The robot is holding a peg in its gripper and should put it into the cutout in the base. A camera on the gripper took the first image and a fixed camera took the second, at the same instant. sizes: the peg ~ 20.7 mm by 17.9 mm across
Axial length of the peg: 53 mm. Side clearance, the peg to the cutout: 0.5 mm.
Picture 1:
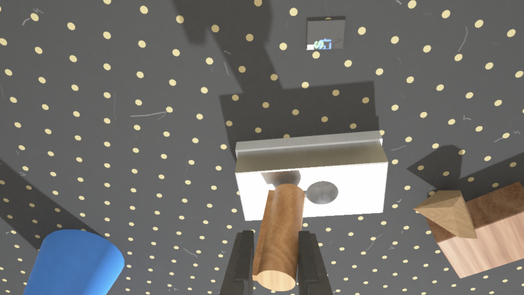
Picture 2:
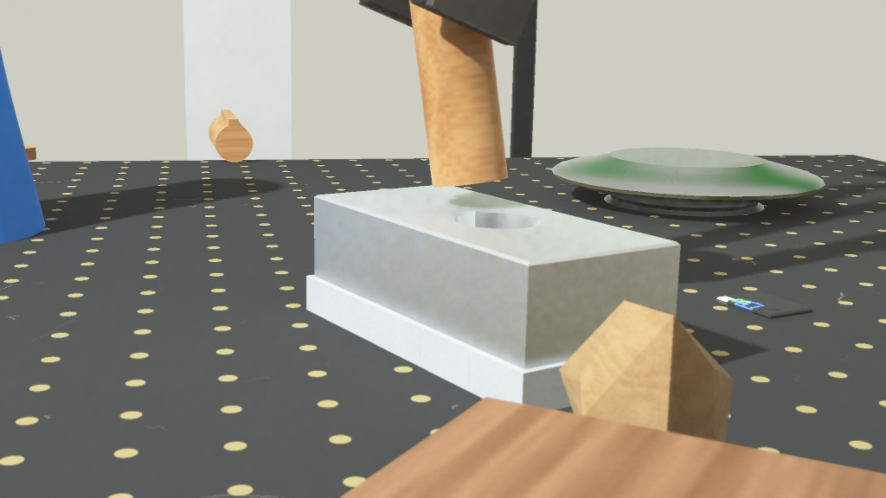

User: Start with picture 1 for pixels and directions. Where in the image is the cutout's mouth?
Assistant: [322, 193]
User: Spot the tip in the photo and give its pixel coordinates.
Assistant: [289, 194]
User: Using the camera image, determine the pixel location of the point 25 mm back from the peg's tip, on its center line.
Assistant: [283, 230]
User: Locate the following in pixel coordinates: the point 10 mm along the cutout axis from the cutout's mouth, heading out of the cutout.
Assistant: [323, 205]
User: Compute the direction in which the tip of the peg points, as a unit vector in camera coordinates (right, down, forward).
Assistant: [0.17, -0.65, 0.74]
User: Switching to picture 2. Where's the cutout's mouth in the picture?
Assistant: [497, 220]
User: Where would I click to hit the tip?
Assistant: [470, 181]
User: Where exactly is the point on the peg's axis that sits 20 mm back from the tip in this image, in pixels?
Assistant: [459, 96]
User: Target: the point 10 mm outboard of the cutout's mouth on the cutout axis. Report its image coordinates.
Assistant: [498, 175]
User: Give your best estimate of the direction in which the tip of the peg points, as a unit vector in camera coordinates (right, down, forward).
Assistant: [0.12, 0.98, 0.12]
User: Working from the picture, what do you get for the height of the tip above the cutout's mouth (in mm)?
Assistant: 5.6
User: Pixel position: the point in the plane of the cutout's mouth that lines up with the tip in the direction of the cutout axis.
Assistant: [469, 205]
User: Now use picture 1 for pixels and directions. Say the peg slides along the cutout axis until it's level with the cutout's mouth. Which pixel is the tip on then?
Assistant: [289, 187]
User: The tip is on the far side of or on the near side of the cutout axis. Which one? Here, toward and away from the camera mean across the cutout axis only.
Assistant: near side
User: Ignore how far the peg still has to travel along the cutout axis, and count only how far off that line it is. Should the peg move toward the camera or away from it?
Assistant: away
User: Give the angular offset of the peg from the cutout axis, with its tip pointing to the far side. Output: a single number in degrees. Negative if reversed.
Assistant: -4
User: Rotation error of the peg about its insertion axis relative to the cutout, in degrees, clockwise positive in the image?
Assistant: +6
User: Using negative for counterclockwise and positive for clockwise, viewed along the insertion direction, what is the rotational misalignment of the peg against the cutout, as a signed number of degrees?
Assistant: +6°
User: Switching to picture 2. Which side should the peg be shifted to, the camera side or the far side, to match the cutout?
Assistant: The camera side, 18.7 mm.
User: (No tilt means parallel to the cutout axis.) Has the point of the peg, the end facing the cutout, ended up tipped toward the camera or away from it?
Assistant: Toward the camera
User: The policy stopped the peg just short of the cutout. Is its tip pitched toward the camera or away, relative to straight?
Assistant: Its tip is pitched toward the camera.
